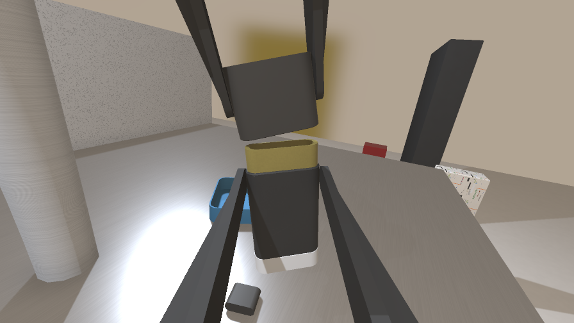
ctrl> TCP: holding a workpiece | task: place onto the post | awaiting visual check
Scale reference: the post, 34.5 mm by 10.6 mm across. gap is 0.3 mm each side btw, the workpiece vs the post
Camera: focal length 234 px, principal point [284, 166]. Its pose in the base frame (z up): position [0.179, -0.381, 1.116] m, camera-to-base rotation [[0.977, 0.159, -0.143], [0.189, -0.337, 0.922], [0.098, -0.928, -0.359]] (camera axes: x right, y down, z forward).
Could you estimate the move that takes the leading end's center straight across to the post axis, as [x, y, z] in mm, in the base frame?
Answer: [1.5, -3.2, 0.0]
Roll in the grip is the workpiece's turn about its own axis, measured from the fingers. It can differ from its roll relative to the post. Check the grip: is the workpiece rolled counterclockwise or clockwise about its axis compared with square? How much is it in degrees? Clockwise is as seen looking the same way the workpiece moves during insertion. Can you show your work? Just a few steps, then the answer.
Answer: Across its leading end, its midline runs from [240, 139] to [317, 122]
Square in the fingers, that would run from [240, 139] to [317, 122]
So it's rolled about 0°
Answer: 0 degrees
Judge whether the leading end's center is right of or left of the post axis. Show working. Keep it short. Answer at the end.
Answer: Leading end at [279, 130], post at [281, 144]
Gap along the axis ≈ 5.7 mm
Pushed straight on, it lands at [280, 142]
Its miss has a component of 1.5 px left
Scale that way ≈ 2.1 px/mm
Offset = 1.5 / 2.1 = 0.7 mm
Answer: Left
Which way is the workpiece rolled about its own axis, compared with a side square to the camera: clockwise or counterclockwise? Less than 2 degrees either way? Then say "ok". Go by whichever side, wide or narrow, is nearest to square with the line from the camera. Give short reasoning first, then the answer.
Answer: Across its leading end, its midline runs from [240, 139] to [317, 122]
Square to the camera, that would run from [240, 137] to [318, 123]
So it's rolled about 6° counterclockwise
Answer: Counterclockwise
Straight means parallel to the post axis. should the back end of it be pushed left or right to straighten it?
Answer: right
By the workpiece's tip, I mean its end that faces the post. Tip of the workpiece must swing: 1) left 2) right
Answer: 1
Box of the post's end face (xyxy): [244, 138, 317, 150]
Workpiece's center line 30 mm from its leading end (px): [266, 62]
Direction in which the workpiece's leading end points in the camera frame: [0.17, 0.90, 0.40]
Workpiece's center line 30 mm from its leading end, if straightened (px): [276, 61]
